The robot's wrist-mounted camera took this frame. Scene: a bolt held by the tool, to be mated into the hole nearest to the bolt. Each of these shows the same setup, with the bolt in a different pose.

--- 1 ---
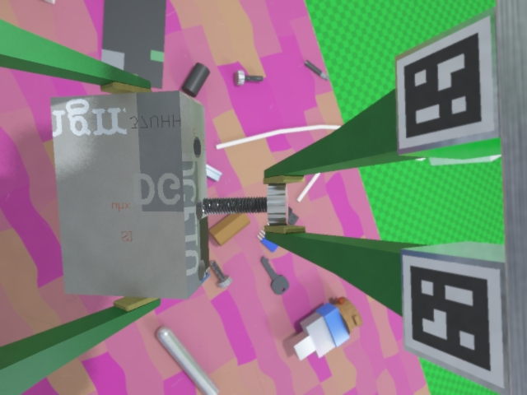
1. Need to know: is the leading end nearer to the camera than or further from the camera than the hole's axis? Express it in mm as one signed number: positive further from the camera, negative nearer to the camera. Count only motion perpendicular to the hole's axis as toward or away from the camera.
-2
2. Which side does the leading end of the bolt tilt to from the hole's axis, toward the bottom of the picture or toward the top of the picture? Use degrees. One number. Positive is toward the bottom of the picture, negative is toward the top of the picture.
1
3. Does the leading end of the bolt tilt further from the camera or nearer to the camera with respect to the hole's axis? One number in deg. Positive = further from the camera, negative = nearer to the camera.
-1
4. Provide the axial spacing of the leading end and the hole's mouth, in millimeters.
2

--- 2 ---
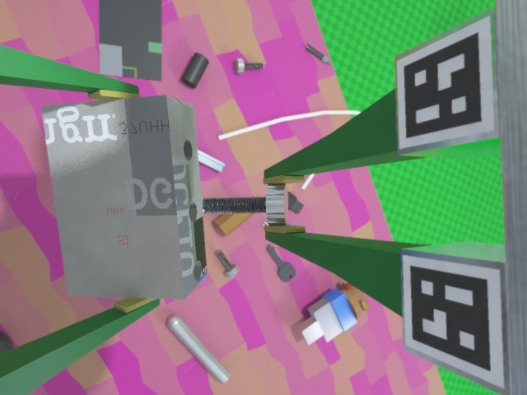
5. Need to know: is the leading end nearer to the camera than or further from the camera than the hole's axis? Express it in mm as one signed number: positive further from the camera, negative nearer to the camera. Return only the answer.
-2
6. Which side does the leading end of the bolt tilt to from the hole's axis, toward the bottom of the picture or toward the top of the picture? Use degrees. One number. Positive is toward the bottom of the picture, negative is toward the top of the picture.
0
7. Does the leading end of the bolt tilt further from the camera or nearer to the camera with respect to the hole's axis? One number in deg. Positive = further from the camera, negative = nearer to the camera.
-1
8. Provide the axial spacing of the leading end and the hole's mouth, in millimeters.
5
